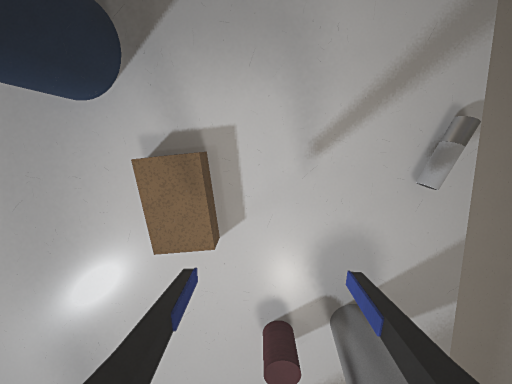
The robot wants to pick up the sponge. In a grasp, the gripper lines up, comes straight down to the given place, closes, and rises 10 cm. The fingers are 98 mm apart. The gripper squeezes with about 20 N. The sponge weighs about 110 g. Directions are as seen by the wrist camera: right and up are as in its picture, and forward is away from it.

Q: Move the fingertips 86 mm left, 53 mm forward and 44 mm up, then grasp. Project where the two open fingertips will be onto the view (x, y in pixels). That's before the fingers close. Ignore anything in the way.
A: (121, 203) and (227, 204)

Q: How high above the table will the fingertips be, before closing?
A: 22 mm

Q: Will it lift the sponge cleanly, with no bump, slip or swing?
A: Yes.
